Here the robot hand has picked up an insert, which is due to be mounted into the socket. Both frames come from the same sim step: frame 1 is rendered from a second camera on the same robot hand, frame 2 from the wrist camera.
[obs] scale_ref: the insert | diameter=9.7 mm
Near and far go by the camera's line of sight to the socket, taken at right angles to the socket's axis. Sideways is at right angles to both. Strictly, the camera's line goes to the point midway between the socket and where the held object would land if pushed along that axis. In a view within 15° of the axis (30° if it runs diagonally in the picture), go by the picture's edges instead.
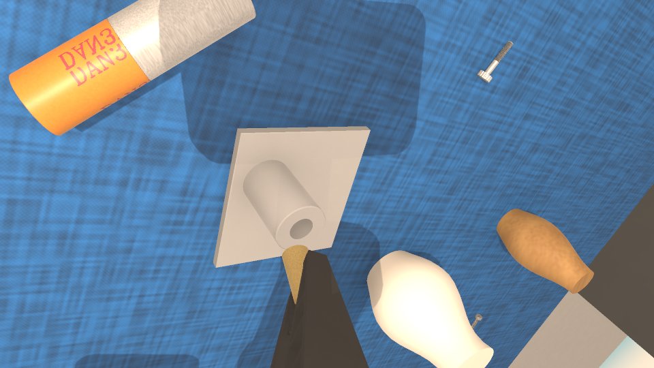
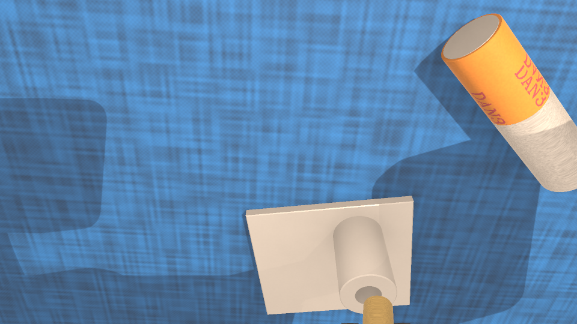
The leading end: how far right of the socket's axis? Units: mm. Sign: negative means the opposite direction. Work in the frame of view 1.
-7.1
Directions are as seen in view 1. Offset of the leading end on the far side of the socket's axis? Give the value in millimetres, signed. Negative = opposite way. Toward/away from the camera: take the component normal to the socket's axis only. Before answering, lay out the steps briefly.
View 1: leading end at [295, 253], socket at [301, 229]
View 2: leading end at [378, 307], socket at [368, 295]
Let g be the gap along the axis, d the offset away from view 1's camera, and s the offset to the right in view 1
s ≈ -7.1 mm
In view 1 it looks 5.8 mm out along the axis: 0.77 g + 0.64 d + 0.02 s = 5.8
In view 2 it looks 2.5 mm across the axis (right is positive): -0.84 d + 0.54 s = 2.5
Solving: g = 14.0 mm, d = -7.5 mm
Answer: -7.5
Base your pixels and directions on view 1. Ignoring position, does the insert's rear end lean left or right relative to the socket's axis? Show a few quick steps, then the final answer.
Leading end at [295, 253]
10 mm back along its center line: [302, 276]
If it were straight, that would be at [308, 272]
The difference has a component of 7.1 px left
At about 2.95 px/mm, that's 7.1 / 2.95 = 2.4 mm
Its rear end leans asin(2.4 / 10) = 14° that way, so its leading end points right
Answer: Left
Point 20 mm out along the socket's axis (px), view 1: [326, 263]
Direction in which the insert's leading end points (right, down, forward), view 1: [-0.28, -0.67, 0.68]
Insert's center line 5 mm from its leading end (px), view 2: [378, 317]
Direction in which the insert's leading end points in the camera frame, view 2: [0.18, -0.36, 0.91]
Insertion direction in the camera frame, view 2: [0.01, -0.53, 0.85]
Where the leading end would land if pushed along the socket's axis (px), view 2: [371, 275]
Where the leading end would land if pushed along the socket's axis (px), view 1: [278, 229]
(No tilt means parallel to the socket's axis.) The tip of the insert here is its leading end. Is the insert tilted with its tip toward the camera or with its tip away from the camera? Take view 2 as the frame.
It's tilted 12° with its tip away from the camera.
